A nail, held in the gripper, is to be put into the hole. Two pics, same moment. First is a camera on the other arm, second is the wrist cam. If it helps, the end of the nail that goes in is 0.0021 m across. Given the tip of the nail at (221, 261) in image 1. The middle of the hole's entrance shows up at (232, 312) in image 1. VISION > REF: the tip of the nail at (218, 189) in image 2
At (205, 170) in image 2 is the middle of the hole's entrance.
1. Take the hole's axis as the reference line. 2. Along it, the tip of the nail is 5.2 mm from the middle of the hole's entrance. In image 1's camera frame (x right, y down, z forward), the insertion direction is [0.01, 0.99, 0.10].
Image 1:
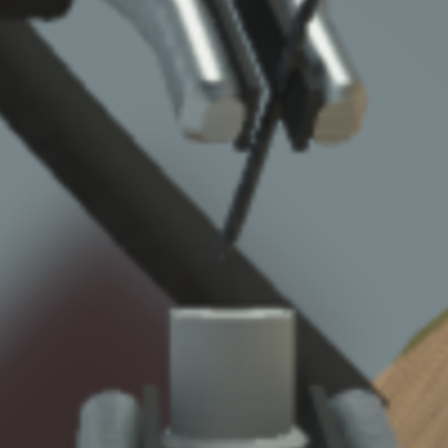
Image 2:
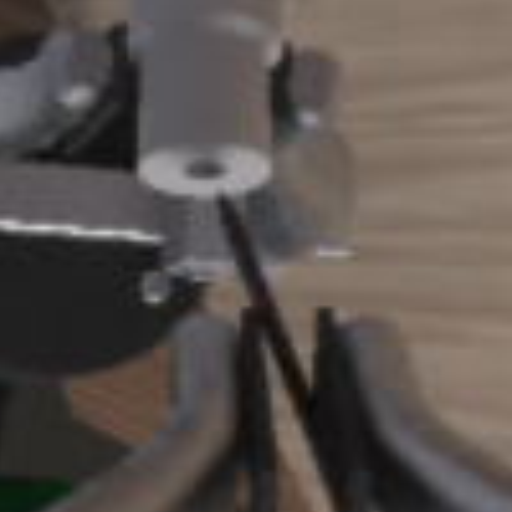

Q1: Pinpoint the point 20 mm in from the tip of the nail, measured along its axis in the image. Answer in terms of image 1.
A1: (278, 93)
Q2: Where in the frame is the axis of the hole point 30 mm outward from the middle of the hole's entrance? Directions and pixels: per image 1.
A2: (230, 30)
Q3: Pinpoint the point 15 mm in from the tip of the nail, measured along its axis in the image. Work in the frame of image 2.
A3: (274, 330)
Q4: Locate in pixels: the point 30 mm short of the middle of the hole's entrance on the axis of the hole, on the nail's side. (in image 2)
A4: (206, 463)
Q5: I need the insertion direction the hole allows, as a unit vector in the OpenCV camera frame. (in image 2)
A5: [0.01, -0.95, 0.32]
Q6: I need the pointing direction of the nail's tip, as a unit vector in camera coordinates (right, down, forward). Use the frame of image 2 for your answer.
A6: [-0.33, -0.89, 0.31]
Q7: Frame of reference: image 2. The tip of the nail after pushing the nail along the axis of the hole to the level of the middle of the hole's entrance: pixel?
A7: (218, 139)
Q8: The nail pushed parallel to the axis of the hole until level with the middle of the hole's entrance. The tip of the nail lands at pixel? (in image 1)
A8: (221, 307)
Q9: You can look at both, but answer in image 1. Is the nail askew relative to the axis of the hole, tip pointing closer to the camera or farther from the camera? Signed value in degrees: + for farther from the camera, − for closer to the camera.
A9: -6
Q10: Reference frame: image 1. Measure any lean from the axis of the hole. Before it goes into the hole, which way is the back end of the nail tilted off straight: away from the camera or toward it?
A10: The back end is tilted 6° away from the camera.
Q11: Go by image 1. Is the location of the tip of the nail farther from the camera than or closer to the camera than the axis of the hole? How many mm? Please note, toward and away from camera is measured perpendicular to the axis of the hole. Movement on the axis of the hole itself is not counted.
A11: 7.6 mm farther
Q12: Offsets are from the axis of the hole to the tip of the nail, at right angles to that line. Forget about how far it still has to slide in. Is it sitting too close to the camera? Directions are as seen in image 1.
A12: No
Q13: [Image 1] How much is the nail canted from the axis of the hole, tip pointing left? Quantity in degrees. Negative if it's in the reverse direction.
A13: 19
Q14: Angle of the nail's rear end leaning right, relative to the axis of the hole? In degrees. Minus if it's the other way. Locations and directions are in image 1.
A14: 19
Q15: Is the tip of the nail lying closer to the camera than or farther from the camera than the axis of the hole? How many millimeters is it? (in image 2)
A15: 7.6 mm closer
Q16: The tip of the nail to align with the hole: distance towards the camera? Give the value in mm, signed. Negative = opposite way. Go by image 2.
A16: -7.6
